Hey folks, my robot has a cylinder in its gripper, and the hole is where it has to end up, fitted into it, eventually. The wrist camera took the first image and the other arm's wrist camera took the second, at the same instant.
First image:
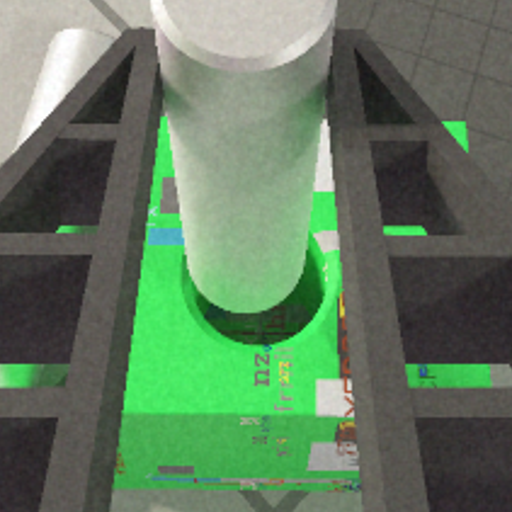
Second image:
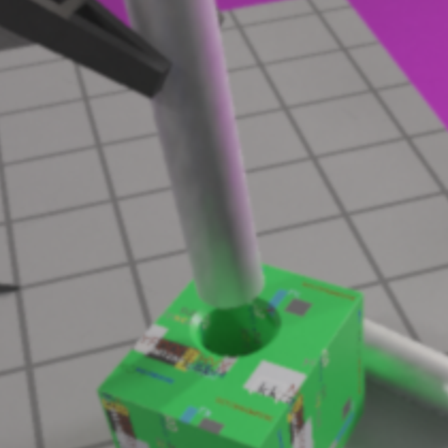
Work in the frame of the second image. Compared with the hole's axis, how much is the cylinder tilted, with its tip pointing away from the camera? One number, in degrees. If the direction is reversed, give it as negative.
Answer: -2
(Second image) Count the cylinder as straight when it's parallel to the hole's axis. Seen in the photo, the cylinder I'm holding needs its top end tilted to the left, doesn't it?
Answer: No
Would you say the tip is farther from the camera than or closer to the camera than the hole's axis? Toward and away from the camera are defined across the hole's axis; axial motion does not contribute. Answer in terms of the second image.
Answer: farther
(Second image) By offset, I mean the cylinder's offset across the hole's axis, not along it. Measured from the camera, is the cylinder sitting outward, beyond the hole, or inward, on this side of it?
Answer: Outward
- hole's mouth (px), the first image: (259, 271)
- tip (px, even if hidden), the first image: (246, 253)
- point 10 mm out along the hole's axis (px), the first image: (259, 252)
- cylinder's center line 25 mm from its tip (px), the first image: (245, 207)
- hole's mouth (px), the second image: (235, 325)
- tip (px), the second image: (231, 288)
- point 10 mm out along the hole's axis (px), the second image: (232, 302)
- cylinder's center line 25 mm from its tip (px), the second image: (217, 223)
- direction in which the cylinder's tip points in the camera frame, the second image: [0.09, 0.68, 0.72]
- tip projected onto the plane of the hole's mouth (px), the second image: (235, 319)
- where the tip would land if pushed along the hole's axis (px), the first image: (245, 278)
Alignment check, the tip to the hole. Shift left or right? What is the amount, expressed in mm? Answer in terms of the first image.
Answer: 3 mm right
